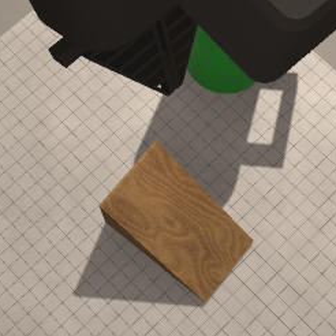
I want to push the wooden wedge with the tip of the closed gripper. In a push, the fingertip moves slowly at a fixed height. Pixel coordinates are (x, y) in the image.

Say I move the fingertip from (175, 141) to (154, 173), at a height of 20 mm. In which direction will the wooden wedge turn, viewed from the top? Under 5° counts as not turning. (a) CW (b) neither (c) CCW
c
